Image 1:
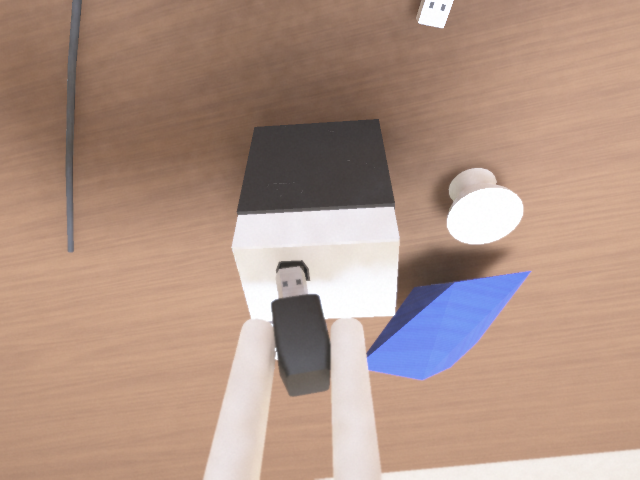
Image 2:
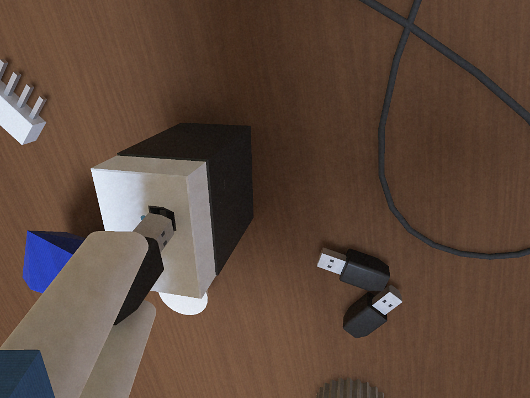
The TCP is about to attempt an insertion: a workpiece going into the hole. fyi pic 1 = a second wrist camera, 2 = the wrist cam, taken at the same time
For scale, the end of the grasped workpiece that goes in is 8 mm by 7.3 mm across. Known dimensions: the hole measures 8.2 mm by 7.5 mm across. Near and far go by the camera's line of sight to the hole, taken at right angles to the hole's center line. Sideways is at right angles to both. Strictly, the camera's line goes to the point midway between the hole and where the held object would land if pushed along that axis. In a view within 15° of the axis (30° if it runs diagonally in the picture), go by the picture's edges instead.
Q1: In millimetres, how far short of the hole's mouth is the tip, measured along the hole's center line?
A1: 3.4 mm

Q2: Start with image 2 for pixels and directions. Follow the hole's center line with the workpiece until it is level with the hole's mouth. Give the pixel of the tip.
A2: [167, 219]

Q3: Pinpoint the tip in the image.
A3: [162, 224]

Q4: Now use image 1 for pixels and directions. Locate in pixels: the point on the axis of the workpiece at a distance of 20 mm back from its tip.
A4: [300, 336]

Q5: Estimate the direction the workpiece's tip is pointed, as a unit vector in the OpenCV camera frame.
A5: [-0.18, -0.67, 0.72]

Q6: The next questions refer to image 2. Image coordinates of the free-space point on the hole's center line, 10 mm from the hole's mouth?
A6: [145, 235]

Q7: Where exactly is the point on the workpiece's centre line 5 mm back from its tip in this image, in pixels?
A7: [153, 235]

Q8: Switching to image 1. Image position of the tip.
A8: [289, 276]

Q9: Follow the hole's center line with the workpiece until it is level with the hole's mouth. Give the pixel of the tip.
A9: [290, 267]

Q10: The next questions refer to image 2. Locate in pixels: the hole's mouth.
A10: [162, 220]

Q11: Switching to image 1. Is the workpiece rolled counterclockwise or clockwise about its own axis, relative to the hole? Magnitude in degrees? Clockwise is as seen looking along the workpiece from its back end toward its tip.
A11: 3° clockwise

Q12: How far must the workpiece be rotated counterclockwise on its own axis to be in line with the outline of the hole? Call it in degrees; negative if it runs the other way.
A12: 3

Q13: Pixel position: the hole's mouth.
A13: [292, 271]

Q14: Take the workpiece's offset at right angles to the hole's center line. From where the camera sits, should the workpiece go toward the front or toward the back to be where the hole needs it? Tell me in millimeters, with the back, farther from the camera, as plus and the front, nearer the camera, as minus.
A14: +1.7 mm

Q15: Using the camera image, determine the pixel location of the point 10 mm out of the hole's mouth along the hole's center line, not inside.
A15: [290, 299]
